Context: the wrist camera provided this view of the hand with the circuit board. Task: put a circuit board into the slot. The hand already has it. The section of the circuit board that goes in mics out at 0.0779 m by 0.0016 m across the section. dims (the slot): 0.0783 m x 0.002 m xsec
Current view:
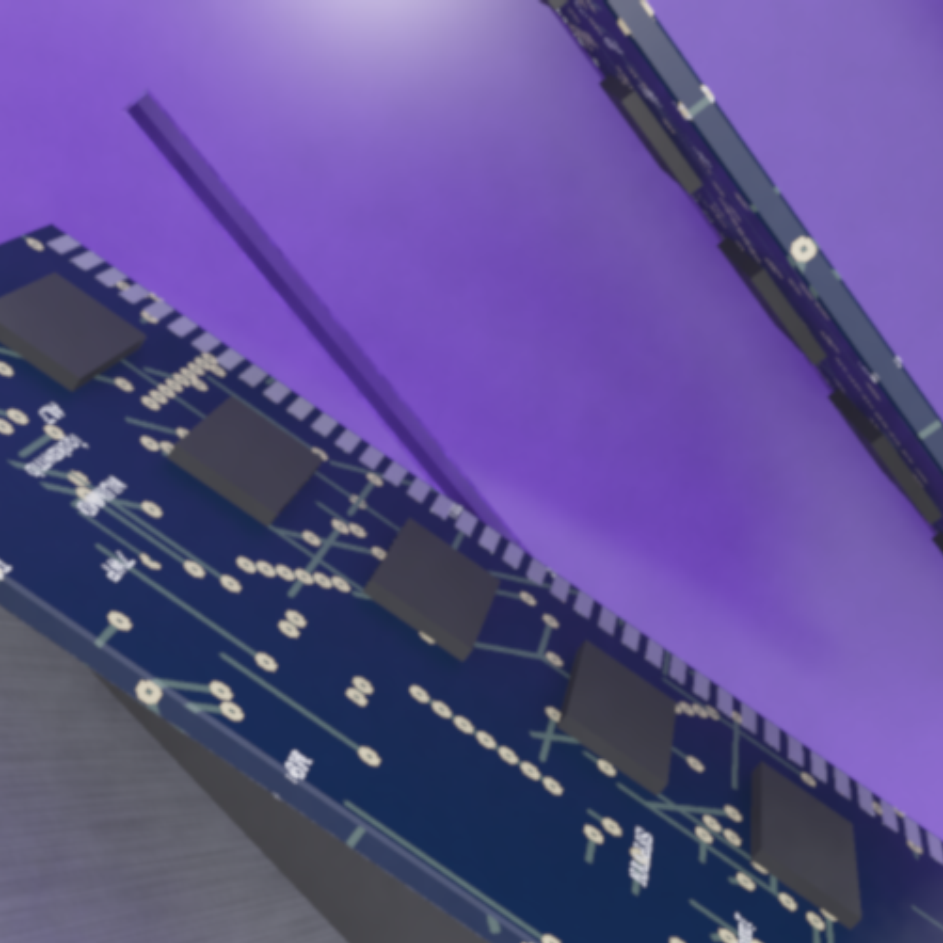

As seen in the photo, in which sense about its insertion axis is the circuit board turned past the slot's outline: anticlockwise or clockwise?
anticlockwise

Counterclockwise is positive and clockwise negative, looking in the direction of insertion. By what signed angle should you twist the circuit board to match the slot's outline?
-19°

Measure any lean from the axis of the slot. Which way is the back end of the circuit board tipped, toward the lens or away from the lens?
Toward the lens

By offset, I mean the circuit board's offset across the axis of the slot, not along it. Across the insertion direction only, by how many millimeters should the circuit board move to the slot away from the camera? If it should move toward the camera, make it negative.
+0.7 mm

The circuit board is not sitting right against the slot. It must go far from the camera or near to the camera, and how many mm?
Far from the camera, by 0.7 mm.

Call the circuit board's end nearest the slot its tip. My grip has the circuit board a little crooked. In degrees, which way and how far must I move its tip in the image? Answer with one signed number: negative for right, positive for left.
12°

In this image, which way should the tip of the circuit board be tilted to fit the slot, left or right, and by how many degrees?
Left, 12 degrees

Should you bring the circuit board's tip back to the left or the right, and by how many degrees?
The left, 12°

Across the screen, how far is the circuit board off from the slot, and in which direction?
1.3 mm to the right

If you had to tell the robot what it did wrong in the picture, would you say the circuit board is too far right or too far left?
I'd say it's too far right.

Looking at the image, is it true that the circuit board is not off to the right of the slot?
No
